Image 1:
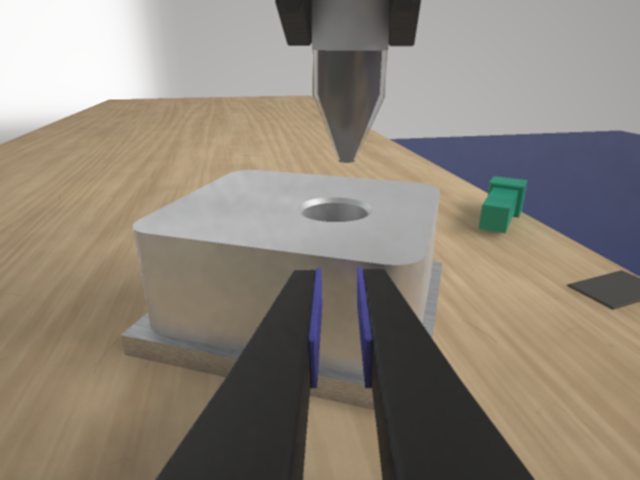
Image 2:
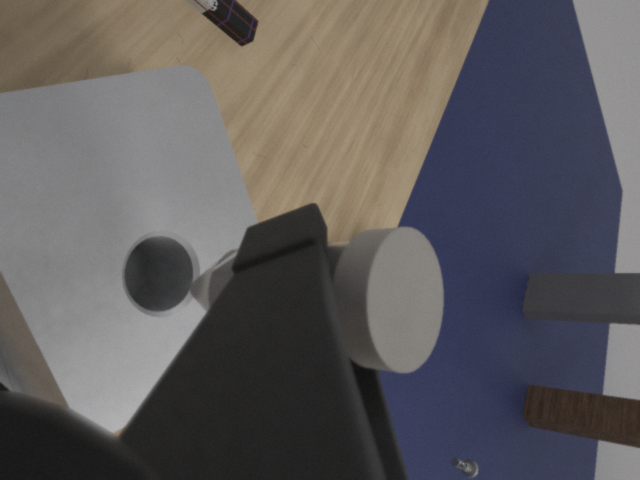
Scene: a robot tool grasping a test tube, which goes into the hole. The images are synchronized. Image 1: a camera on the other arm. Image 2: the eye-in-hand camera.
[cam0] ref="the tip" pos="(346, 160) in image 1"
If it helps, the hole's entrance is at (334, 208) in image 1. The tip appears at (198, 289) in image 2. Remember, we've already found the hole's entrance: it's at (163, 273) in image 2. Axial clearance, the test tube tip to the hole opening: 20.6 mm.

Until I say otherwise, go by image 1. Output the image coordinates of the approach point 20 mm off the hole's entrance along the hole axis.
(335, 160)
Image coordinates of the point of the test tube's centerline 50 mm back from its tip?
(350, 16)
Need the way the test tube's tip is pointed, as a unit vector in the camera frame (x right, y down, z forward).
[0.00, 0.92, 0.40]
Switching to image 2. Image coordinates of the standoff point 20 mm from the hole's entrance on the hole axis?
(196, 273)
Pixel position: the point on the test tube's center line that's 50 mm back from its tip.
(309, 294)
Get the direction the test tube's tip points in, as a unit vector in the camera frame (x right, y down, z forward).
[-0.75, 0.04, 0.66]
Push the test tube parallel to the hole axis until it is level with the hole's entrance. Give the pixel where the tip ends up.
(164, 288)
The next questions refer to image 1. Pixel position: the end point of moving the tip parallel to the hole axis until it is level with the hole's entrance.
(345, 211)
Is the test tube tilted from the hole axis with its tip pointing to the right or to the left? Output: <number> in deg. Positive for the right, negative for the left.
0
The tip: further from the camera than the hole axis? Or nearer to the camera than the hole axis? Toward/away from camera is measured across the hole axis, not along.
Nearer
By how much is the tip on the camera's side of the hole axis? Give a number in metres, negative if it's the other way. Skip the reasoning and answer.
0.003
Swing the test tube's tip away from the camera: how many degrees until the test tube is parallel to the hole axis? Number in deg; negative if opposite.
-1
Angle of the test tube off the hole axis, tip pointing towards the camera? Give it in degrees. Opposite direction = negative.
-1
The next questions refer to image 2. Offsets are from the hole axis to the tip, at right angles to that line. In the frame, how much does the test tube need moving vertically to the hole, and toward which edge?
5 mm, toward the top edge
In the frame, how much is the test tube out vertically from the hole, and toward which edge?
5 mm, toward the bottom edge
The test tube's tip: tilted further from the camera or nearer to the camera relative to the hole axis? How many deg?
0 degrees
